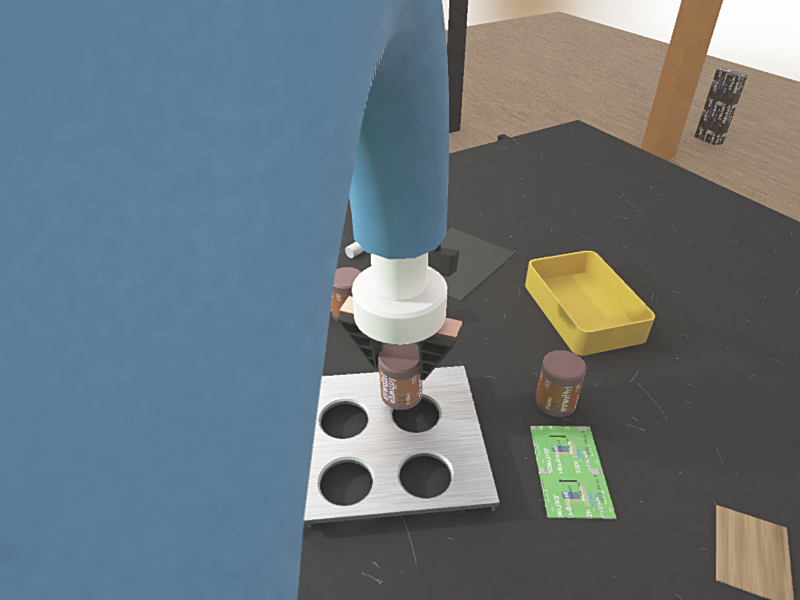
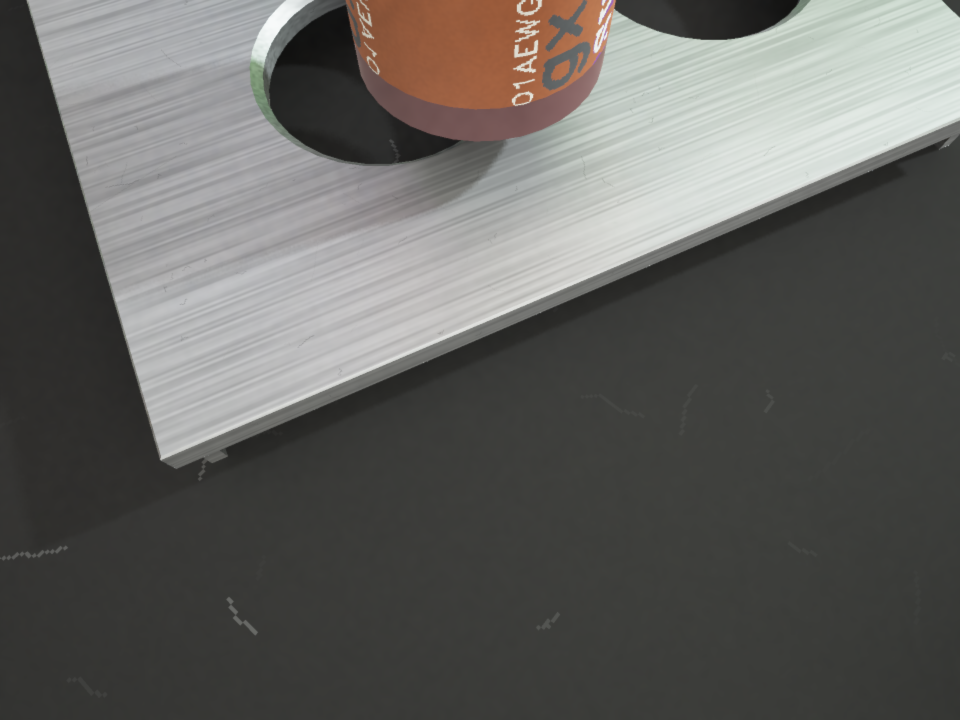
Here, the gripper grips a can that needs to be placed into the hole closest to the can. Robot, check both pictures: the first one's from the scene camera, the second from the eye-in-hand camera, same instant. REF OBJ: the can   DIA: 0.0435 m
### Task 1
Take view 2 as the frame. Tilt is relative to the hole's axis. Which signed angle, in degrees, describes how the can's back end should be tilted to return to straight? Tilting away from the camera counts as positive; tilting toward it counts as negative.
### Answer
-3°

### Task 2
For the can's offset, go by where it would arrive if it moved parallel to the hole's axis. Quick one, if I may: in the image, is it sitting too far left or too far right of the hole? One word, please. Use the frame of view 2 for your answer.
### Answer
right

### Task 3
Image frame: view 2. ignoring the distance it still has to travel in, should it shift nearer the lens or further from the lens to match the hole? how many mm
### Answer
further from the lens, 12.1 mm
